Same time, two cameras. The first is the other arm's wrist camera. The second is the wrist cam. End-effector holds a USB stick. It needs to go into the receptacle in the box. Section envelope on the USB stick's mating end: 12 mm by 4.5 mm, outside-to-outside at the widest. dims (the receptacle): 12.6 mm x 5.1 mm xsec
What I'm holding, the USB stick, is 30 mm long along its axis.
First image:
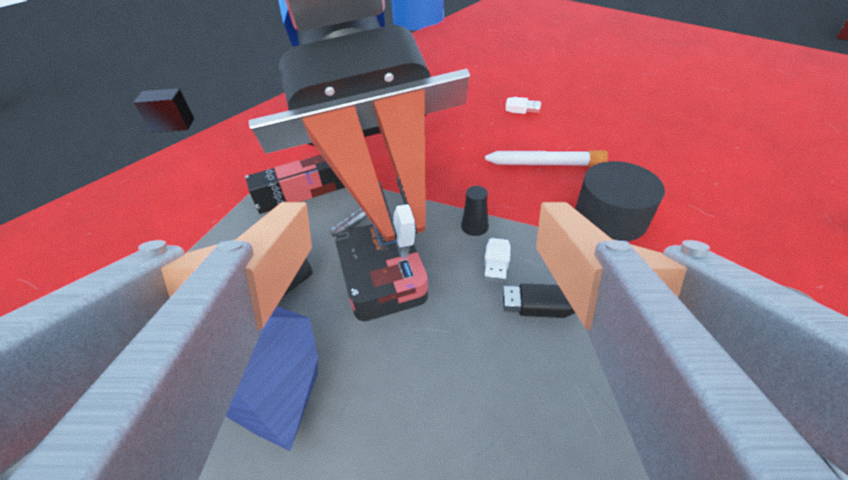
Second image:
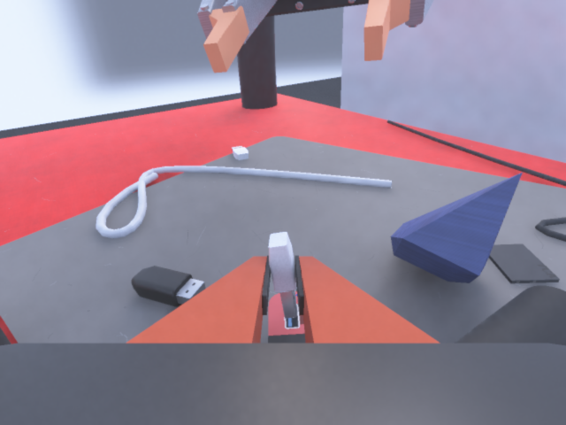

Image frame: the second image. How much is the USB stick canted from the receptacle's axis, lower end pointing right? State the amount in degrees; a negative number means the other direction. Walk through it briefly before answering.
Lower end at (290, 308)
20 mm back along its center line: (282, 262)
If it were straight, that would be at (288, 267)
The difference has a component of 5.7 px left
At about 2.78 px/mm, that's 5.7 / 2.78 = 2.1 mm
Its back end leans asin(2.1 / 20) = 6° that way, so its lower end points right
Answer: 6
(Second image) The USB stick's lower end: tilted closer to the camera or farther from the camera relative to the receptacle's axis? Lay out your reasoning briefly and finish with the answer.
Lower end at (290, 308)
20 mm back along its center line: (282, 262)
If it were straight, that would be at (288, 267)
The difference has a component of 5.5 px farther from the camera
At about 1.74 px/mm, that's 5.5 / 1.74 = 3.2 mm
Its back end leans asin(3.2 / 20) = 9° that way, so its lower end points closer to the camera
Answer: closer
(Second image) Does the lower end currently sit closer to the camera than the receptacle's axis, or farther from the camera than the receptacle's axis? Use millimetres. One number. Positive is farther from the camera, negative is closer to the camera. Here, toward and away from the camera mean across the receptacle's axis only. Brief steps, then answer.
The second image: lower end at (290, 308), receptacle at (291, 315)
The first image: lower end at (401, 248), receptacle at (405, 268)
Let g be the gap along the axis, d the offset away from the second image's camera, and s the offset to the right in the second image
s ≈ -0.2 mm
In the second image it looks 2.7 mm out along the axis: 0.69 g + 0.72 d = 2.7
In the first image it looks 11.0 mm out along the axis: 0.64 g - 0.75 d - 0.14 s = 11.0
Solving: g = 10.1 mm, d = -6.0 mm
Answer: -6.0
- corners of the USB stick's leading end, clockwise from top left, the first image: (395, 241), (403, 239), (408, 257), (400, 258)
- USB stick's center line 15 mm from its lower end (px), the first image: (403, 232)
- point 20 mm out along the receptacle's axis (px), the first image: (402, 244)
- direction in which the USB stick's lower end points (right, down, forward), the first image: [-0.10, 0.59, 0.80]
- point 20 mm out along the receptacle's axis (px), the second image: (289, 278)
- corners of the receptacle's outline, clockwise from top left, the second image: (285, 304), (296, 304), (298, 327), (286, 327)
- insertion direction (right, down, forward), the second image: [0.05, 0.87, 0.49]
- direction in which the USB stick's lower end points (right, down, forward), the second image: [0.16, 0.93, 0.34]
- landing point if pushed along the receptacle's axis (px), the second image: (291, 326)
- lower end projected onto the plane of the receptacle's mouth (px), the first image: (403, 260)
